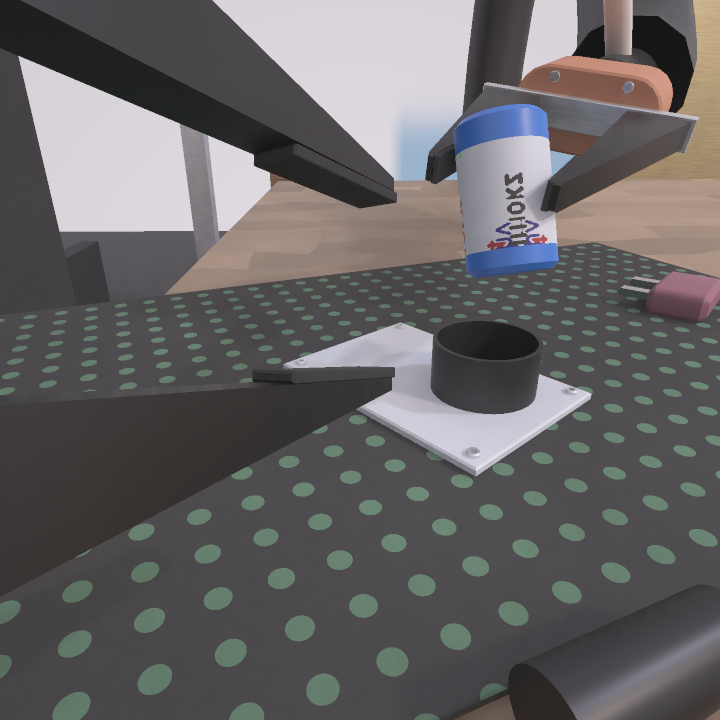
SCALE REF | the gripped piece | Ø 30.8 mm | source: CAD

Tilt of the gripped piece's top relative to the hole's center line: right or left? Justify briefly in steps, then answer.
Leading end at (512, 272)
50 mm back along its center line: (499, 124)
If it were straight, that would be at (530, 115)
The difference has a component of 30.6 px left
At about 3.18 px/mm, that's 30.6 / 3.18 = 9.6 mm
Its top leans asin(9.6 / 50) = 11° that way, so its leading end points right
So: left
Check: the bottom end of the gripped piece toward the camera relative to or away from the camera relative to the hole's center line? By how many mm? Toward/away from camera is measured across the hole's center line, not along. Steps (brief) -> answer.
Leading end at (512, 272), hole at (487, 339)
Gap along the axis ≈ 26.4 mm
Pushed straight in, it lands at (504, 342)
Its miss has a component of 2.0 px toward the camera
Scale that way ≈ 1.04 px/mm
Offset = 2.0 / 1.04 = 1.9 mm
So: toward, 1.9 mm
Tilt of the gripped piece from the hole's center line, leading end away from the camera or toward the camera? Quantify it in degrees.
toward, 17 deg
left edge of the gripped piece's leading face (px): (473, 277)
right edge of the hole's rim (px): (538, 343)
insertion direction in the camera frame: [0.00, 0.90, 0.43]
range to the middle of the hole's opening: 21.2 cm
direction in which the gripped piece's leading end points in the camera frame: [0.11, 0.99, 0.10]
